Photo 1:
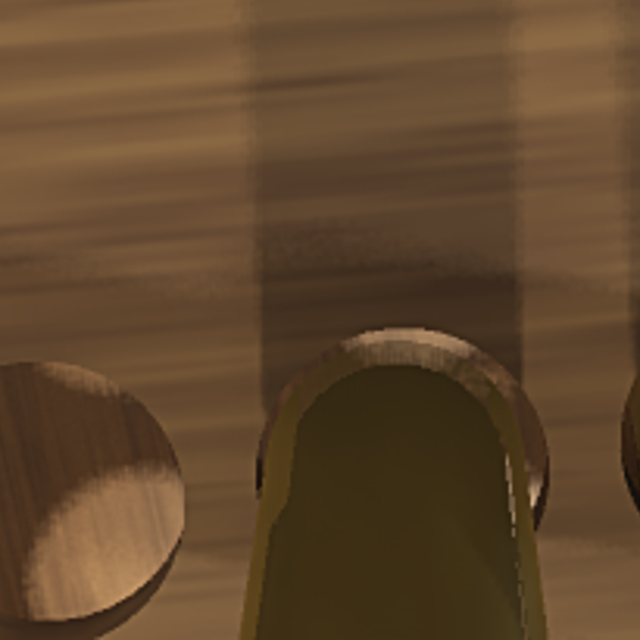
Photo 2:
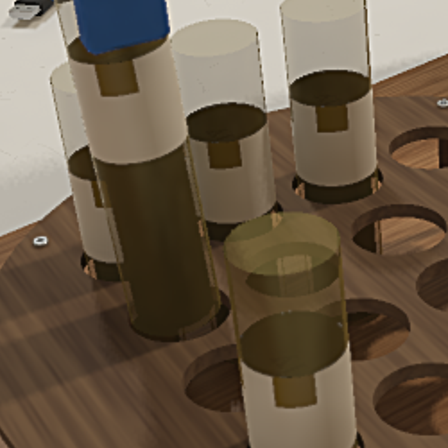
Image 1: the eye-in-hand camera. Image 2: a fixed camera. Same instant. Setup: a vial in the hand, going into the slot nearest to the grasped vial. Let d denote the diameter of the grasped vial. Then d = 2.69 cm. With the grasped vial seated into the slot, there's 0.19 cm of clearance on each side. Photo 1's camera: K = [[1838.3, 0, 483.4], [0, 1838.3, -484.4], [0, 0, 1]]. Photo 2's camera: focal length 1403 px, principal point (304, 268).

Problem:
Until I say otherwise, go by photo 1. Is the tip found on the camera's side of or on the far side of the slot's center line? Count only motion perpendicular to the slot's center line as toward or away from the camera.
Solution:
Camera's side

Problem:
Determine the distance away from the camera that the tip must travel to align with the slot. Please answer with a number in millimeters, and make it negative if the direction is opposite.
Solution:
+1.1

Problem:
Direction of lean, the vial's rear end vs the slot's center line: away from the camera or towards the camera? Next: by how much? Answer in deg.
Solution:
2° towards

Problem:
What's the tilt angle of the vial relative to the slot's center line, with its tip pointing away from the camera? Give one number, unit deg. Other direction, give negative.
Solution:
+2

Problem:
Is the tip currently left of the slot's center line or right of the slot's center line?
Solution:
Left
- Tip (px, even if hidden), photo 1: (395, 466)
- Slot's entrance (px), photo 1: (402, 473)
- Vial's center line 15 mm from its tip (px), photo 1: (394, 545)
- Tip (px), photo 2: (176, 311)
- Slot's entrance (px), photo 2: (179, 311)
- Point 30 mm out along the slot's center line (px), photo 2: (165, 224)
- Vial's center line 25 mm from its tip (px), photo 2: (160, 239)
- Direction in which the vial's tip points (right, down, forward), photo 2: [0.13, 0.83, 0.54]
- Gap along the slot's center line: 0.7 mm
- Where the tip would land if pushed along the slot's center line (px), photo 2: (176, 313)
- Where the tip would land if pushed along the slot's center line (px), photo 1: (395, 462)

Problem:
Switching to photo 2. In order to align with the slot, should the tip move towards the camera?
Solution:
No
